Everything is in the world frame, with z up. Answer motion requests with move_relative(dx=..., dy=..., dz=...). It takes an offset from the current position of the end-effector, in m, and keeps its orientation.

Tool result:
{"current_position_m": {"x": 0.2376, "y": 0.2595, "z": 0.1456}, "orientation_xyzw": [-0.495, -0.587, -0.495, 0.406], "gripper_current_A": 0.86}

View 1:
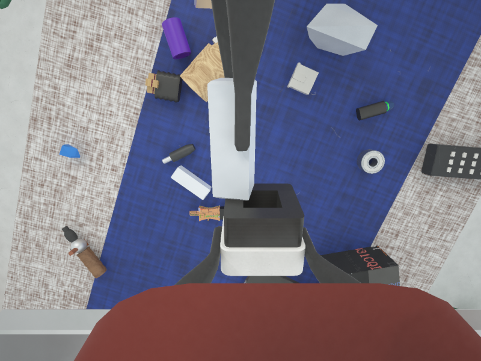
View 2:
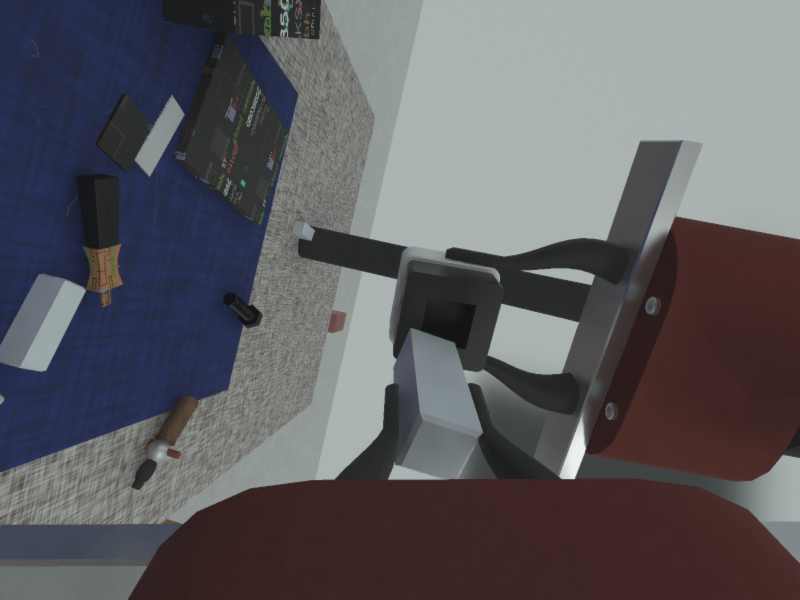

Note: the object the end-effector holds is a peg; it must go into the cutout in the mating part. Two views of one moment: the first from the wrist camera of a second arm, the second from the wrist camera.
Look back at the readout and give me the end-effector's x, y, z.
{"x": 0.2376, "y": 0.2595, "z": 0.1456}
